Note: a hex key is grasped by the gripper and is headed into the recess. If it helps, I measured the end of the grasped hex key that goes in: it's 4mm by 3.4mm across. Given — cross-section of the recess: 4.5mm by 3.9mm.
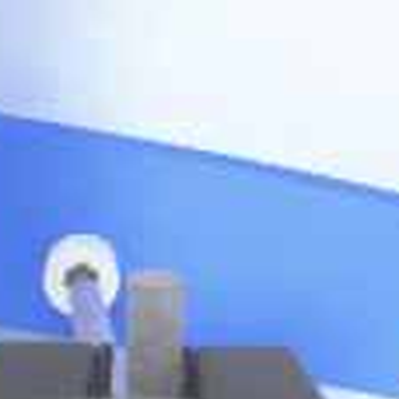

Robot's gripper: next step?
Tilt the hex key's back end 6° left, pivoting on its tip. Roll it 10° clockwise, as seen from its back end. Shift the hex key 2.2 mm away from the camera. Then slide it straight in.
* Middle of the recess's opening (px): (81,281)
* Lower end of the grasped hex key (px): (83,292)
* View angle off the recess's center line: 17°
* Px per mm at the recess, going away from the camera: 7.8
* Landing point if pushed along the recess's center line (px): (86,264)
